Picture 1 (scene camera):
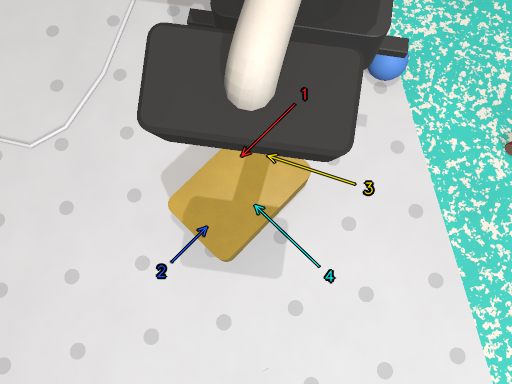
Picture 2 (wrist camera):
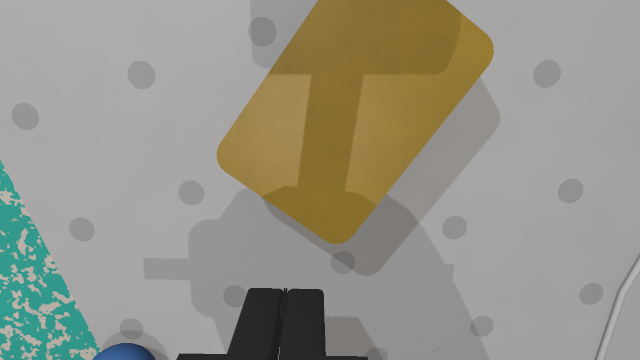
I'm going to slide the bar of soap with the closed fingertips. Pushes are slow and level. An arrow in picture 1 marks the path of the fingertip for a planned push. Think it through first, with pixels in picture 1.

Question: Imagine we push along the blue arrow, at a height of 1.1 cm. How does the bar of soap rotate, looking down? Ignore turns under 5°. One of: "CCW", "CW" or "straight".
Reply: Center of mass: [241, 191]
Path: [171, 261] to [206, 227]
The line of the push goes through the center of mass.
That leaves almost no lever to turn it.
Answer: straight
